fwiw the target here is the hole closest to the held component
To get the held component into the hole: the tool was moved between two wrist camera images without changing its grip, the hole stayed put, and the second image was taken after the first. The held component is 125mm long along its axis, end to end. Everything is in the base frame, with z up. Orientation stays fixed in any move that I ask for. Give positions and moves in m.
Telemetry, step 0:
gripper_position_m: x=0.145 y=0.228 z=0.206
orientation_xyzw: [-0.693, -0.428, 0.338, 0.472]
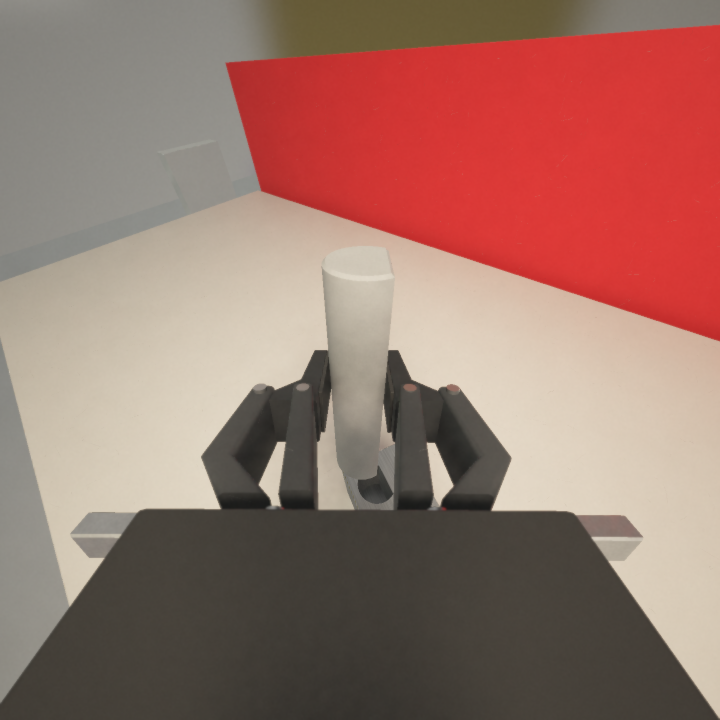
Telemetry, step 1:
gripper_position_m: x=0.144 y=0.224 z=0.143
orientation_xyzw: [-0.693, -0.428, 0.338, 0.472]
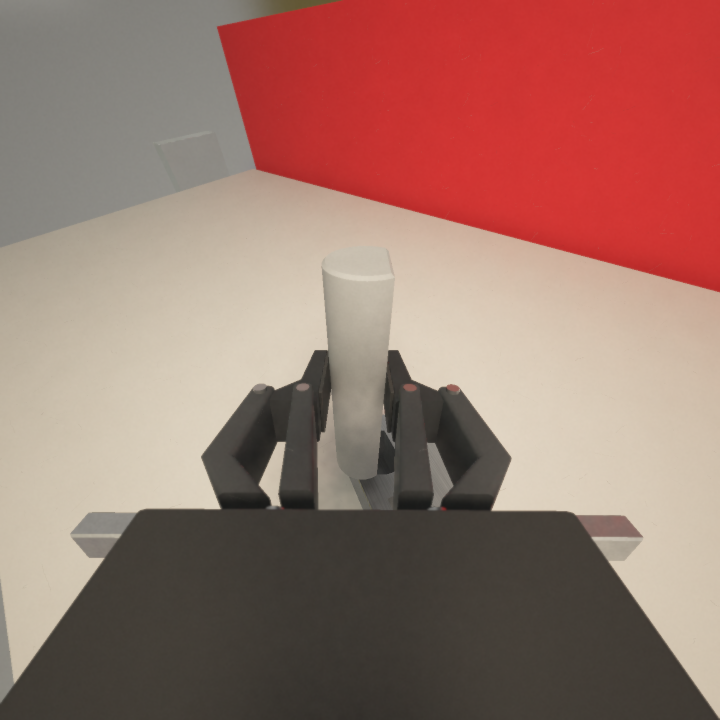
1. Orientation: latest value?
[-0.693, -0.428, 0.338, 0.472]
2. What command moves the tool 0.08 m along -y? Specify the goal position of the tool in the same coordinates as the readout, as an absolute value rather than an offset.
x=0.144 y=0.144 z=0.143
